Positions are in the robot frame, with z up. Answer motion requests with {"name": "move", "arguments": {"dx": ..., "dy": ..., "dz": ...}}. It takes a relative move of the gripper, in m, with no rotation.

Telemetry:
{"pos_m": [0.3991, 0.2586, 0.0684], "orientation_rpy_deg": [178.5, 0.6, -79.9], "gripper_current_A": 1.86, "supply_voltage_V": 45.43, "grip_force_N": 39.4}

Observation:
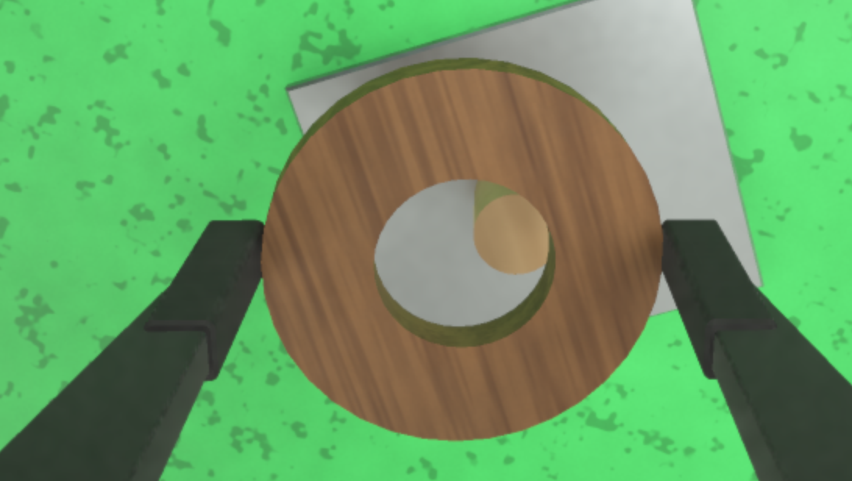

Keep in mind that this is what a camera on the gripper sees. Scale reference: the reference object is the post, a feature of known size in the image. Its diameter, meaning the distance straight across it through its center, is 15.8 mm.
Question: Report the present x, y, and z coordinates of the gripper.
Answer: [0.3991, 0.2586, 0.0684]

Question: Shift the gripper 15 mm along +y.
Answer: {"name": "move", "arguments": {"dx": 0.0000, "dy": 0.0150, "dz": 0.0000}}
